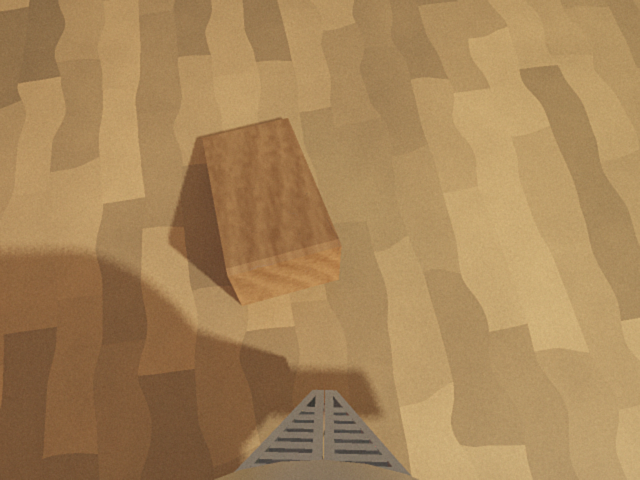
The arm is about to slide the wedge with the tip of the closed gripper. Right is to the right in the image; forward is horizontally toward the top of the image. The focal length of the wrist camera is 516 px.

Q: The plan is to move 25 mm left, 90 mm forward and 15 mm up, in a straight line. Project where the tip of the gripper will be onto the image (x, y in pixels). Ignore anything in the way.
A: (233, 59)

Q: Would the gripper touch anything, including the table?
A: Yes.

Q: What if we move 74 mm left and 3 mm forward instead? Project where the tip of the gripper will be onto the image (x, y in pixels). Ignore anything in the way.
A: (12, 386)

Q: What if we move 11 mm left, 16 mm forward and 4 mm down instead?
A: (280, 336)

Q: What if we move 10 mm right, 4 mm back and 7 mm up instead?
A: (372, 417)

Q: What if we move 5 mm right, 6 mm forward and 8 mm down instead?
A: (345, 381)

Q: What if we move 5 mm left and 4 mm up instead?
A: (303, 398)
